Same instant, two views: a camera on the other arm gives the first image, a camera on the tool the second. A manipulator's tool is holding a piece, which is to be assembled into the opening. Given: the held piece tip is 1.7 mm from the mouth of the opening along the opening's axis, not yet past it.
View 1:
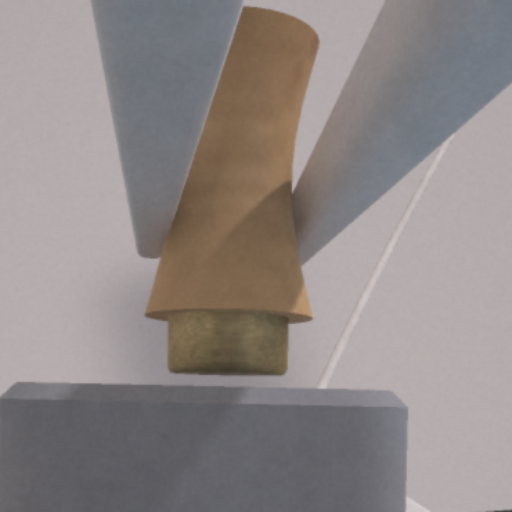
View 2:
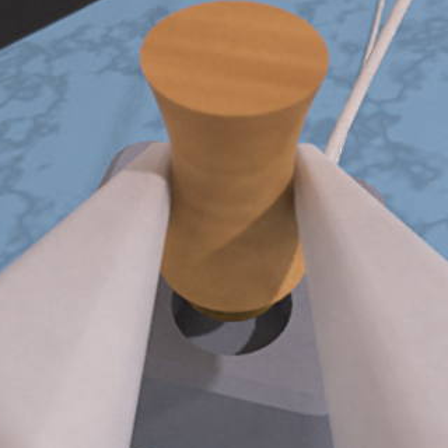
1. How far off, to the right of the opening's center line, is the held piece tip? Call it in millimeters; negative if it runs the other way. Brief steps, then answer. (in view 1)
Tip at (227, 373), opening at (232, 388)
Gap along the axis ≈ 1.7 mm
Pushed straight in, it lands at (227, 388)
Its miss has a component of 5.7 px to the left
Scale that way ≈ 8.74 px/mm
Offset = 5.7 / 8.74 = 0.7 mm
Answer: -0.7

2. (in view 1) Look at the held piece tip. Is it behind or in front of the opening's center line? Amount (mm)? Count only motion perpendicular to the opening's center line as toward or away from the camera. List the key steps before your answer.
View 1: tip at (227, 373), opening at (232, 388)
View 2: tip at (231, 278), opening at (231, 300)
Let g be the gap along the axis, d the offset away from view 1's camera, and s the offset to the right in view 1
s ≈ -0.6 mm
In view 1 it looks 1.7 mm out along the axis: 1.0 g - 0.02 d = 1.7
In view 2 it looks 2.8 mm out along the axis: 0.57 g + 0.79 d - 0.22 s = 2.8
Solving: g = 1.7 mm, d = 2.1 mm
Answer: Behind, 2.1 mm

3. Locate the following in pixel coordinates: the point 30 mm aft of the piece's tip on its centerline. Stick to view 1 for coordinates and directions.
(233, 114)

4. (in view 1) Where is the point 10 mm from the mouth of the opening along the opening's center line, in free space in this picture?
(234, 299)

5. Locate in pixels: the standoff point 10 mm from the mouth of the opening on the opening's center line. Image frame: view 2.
(232, 252)

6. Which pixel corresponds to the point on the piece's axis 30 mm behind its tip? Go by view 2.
(233, 110)

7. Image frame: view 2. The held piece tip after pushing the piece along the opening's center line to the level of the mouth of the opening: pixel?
(231, 286)

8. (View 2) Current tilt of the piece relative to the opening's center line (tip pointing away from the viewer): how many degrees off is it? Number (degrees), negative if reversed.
0
